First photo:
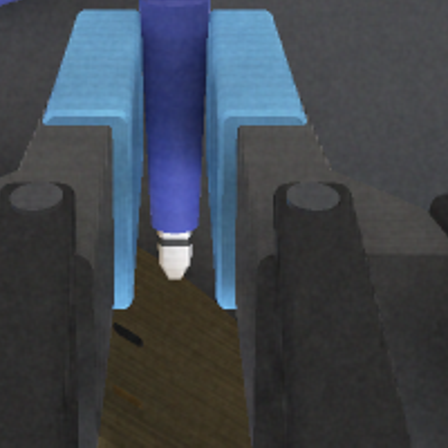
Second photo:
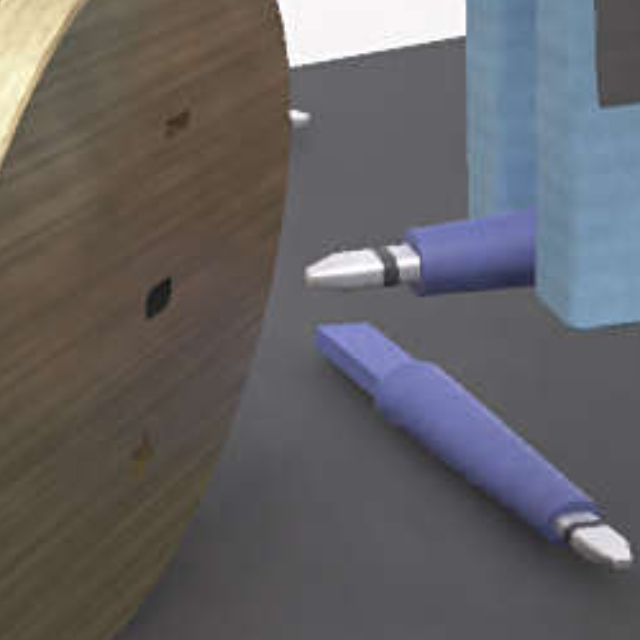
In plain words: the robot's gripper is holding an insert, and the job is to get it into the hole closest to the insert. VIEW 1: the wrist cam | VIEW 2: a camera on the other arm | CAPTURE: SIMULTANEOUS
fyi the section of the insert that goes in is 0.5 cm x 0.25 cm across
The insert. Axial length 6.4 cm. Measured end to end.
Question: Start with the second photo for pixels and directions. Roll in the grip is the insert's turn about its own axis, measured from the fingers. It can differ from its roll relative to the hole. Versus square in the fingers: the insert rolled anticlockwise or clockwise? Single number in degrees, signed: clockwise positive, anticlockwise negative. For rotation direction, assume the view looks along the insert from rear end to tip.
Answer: 1
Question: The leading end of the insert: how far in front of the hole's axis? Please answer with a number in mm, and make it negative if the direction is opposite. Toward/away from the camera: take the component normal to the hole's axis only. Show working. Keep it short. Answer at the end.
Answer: The second photo: tip at (308, 276), hole at (158, 298)
The first photo: tip at (174, 276), hole at (128, 334)
Let g be the gap along the axis, d the offset away from the second photo's camera, and s the offset downward in the second photo
s ≈ -5.1 mm
In the second photo it looks 12.1 mm out along the axis: 0.93 g + 0.36 d + 0.01 s = 12.1
In the first photo it looks 1.2 mm across the axis (right is positive): -0.99 d + 0.1 s = 1.2
Solving: g = 13.7 mm, d = -1.7 mm
So: 1.7
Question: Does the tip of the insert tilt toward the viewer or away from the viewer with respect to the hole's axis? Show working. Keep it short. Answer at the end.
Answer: If it were straight, the insert would be seen about 73° from end-on
It's seen about 101° from end-on
Its rear end leans 101 - 73 = 28° away from the viewer, so its tip points toward the viewer
So: Toward
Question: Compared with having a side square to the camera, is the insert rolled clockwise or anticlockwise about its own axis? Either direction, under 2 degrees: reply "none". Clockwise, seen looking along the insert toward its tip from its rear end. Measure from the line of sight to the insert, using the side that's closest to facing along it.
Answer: Anticlockwise
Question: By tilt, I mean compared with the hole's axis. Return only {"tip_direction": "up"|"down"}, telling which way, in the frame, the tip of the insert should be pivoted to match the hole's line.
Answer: {"tip_direction": "up"}
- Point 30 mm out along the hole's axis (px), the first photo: (228, 176)
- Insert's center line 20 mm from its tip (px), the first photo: (174, 156)
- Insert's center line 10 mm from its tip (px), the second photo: (422, 262)
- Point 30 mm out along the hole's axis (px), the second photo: (481, 379)
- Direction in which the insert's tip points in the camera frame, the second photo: [-0.99, 0.13, 0.06]
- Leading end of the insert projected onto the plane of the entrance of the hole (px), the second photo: (165, 243)
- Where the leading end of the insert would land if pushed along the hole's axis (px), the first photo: (126, 352)
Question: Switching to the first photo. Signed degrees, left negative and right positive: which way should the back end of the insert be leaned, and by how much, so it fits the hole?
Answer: +28°
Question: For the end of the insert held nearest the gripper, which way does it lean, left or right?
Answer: left
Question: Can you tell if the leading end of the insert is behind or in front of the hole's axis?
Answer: In front
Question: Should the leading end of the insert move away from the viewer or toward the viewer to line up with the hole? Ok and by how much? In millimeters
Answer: 5.2 mm away
